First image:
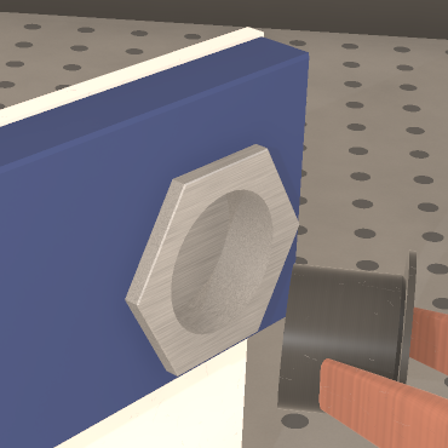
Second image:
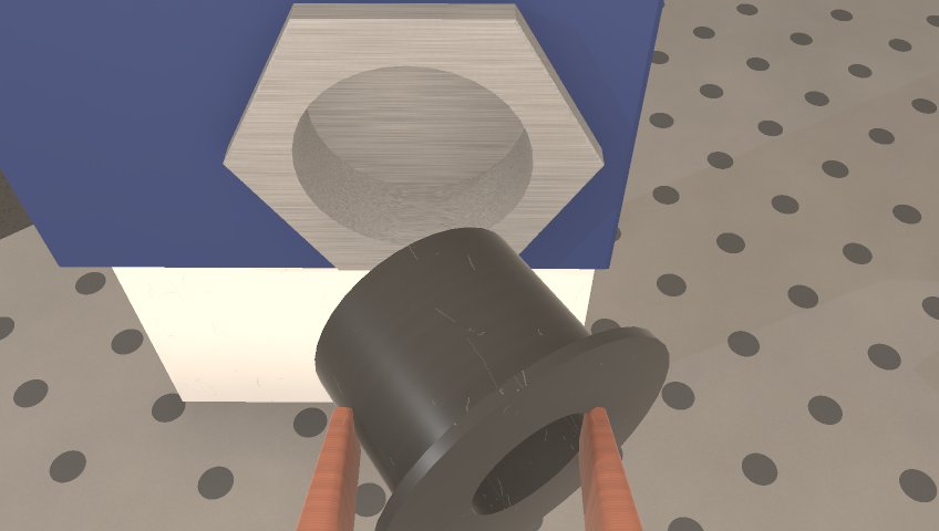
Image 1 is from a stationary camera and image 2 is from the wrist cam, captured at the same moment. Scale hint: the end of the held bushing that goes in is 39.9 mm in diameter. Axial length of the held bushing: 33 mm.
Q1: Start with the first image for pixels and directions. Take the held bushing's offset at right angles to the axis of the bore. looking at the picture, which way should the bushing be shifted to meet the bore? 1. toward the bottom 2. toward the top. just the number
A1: 2

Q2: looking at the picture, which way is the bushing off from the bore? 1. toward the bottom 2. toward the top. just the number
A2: 1

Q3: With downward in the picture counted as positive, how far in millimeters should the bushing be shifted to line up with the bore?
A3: -11.4 mm

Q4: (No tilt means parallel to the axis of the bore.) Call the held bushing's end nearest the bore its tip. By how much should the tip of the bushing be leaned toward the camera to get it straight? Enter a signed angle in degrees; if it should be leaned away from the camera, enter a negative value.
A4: -30°

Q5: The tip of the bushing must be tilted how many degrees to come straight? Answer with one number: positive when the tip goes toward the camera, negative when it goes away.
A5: -30°

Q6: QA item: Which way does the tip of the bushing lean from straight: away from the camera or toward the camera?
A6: The tip leans 30° toward the camera.

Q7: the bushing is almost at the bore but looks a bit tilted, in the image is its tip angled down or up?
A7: its tip is angled down.

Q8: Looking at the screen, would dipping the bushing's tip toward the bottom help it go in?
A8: No

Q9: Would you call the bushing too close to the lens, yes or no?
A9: No
